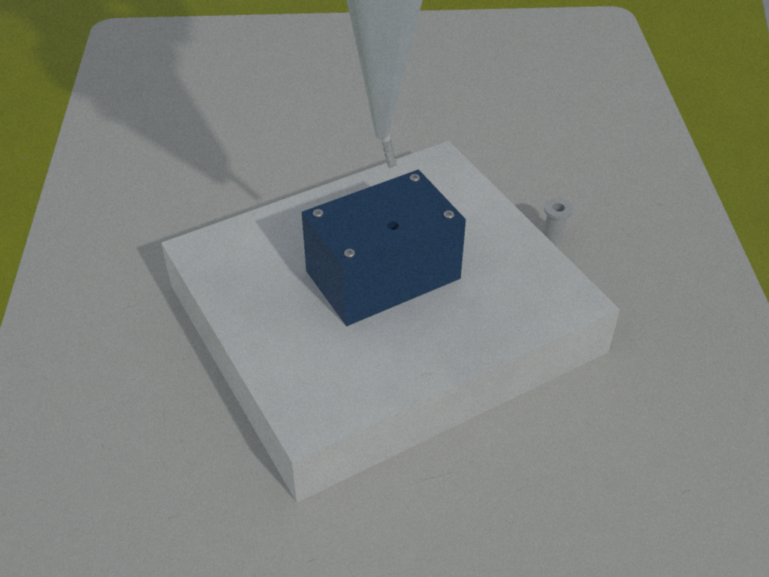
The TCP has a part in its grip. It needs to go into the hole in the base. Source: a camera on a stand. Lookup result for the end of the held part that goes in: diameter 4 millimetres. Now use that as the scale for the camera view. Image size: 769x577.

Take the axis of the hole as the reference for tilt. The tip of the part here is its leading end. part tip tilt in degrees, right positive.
12
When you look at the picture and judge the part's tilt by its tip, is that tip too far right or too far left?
The tip is too far right.
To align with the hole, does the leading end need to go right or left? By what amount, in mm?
0.6 mm right
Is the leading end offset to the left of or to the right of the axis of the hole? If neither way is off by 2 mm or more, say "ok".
ok
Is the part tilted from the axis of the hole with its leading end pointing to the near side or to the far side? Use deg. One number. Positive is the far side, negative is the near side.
-6
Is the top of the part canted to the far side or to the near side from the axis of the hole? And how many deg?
6 deg to the far side
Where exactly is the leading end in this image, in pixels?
[392, 166]
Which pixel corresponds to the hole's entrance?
[393, 225]
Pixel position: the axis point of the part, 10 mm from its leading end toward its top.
[387, 145]
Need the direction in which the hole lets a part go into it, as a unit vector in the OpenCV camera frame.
[-0.01, 0.69, 0.72]
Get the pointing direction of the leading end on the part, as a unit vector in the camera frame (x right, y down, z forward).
[0.20, 0.75, 0.63]
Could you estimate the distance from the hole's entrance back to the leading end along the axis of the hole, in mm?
33.8
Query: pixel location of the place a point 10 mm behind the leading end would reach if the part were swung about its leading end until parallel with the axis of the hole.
[392, 146]
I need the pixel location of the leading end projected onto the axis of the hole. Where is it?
[393, 164]
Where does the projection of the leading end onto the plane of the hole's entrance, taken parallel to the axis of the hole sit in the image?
[391, 227]
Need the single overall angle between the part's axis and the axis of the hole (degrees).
14
